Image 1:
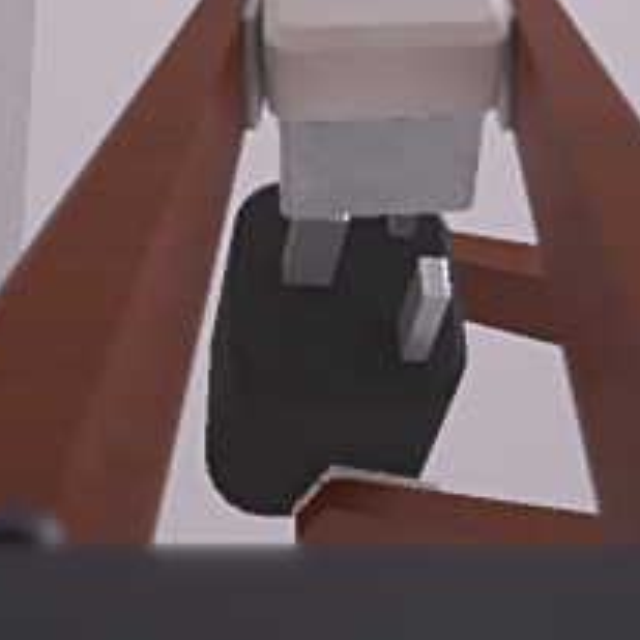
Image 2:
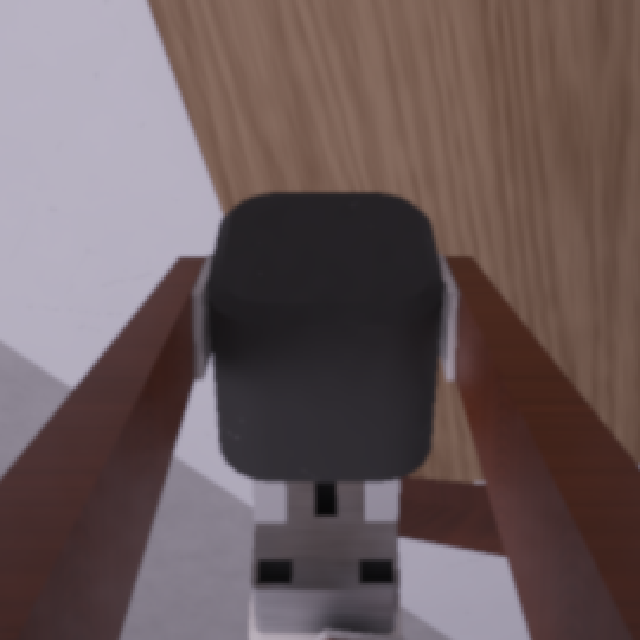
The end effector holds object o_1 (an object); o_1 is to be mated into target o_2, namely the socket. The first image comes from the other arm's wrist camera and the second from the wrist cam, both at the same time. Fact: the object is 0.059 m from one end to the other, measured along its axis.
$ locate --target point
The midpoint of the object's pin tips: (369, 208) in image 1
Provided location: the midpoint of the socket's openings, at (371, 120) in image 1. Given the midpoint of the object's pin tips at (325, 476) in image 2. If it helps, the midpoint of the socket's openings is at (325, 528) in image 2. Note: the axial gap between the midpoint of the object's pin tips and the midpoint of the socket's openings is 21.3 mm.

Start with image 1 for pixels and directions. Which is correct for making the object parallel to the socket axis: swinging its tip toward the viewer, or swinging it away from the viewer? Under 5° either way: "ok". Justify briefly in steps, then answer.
Tip at (369, 208)
50 mm back along its center line: (319, 377)
If it were straight, that would be at (362, 377)
The difference has a component of 3.8 px toward the viewer
At about 5.45 px/mm, that's 3.8 / 5.45 = 0.7 mm
Its back end leans asin(0.7 / 50) = 1° that way, so its tip points away from the viewer
Answer: ok
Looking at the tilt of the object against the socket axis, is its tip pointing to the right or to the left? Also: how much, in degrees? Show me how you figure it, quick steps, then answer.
Tip at (369, 208)
50 mm back along its center line: (319, 377)
If it were straight, that would be at (362, 377)
The difference has a component of 42.6 px to the left
At about 5.43 px/mm, that's 42.6 / 5.43 = 7.8 mm
Its back end leans asin(7.8 / 50) = 9° that way, so its tip points to the right
Answer: Right, 9°
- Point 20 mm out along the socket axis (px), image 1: (367, 204)
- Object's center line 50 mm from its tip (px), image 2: (325, 283)
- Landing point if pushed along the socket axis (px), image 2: (325, 530)
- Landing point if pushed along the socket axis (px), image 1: (373, 120)
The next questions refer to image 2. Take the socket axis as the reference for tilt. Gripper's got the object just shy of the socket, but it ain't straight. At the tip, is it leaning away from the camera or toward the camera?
Toward
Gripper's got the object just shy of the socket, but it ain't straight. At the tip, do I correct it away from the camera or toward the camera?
Away
